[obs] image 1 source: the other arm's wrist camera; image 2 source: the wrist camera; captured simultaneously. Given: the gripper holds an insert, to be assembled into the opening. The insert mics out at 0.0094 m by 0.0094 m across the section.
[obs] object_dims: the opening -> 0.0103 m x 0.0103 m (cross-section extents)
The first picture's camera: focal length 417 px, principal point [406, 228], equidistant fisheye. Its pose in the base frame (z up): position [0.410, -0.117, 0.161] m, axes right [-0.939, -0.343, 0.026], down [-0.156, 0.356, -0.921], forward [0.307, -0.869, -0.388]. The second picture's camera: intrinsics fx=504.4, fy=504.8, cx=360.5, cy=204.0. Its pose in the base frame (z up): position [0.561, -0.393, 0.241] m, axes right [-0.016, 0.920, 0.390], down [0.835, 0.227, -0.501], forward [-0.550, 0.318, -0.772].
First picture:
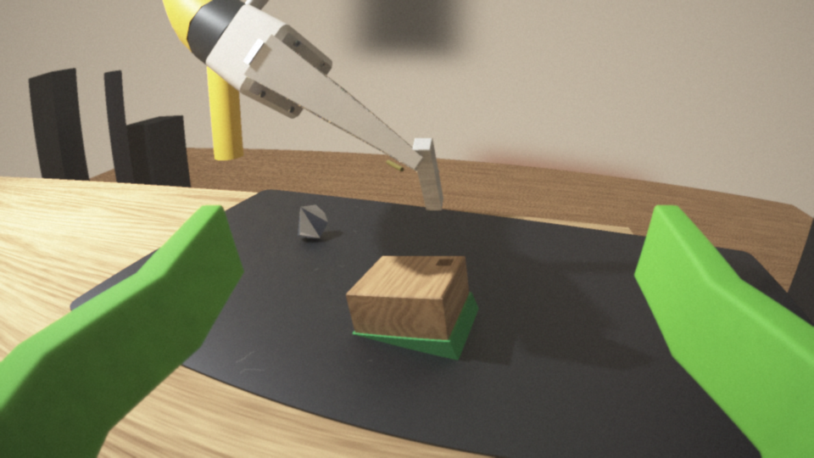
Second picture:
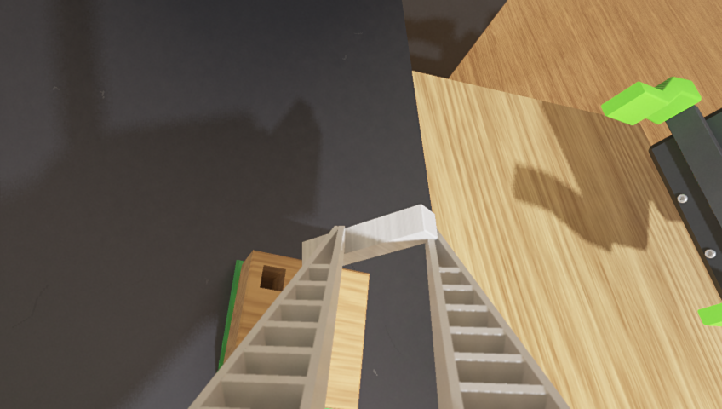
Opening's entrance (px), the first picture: [444, 262]
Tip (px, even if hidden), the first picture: [435, 204]
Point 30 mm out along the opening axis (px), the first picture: [439, 218]
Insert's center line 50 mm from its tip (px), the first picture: [422, 144]
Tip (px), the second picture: [309, 257]
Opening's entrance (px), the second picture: [273, 278]
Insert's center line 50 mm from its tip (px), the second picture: [429, 221]
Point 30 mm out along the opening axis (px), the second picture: [290, 262]
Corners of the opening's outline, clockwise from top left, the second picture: [263, 264], [286, 269], [282, 291], [259, 287]
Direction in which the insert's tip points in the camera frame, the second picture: [-0.83, 0.28, 0.48]
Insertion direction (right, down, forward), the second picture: [-0.38, 0.33, 0.86]
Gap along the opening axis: 41 mm
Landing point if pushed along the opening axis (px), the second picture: [282, 279]
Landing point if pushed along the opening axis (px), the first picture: [443, 265]
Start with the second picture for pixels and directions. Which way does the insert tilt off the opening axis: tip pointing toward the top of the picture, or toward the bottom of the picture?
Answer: Down
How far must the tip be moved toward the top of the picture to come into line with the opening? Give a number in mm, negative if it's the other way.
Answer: 0
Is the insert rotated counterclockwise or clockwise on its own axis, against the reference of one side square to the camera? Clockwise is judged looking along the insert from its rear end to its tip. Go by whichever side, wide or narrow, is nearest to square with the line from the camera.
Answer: Clockwise
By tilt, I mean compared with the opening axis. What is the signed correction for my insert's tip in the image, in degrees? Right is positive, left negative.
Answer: 34°
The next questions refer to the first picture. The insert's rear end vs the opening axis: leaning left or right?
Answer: Left
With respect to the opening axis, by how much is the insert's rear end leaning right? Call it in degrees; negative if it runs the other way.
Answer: -2
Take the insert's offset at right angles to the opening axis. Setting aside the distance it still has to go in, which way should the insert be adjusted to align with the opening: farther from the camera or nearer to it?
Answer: Farther
